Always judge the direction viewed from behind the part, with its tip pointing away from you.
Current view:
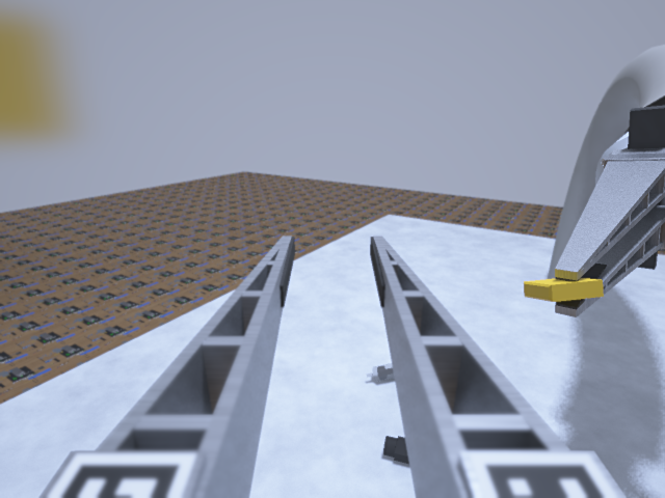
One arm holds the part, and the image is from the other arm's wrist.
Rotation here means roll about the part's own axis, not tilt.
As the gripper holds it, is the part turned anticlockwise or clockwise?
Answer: clockwise
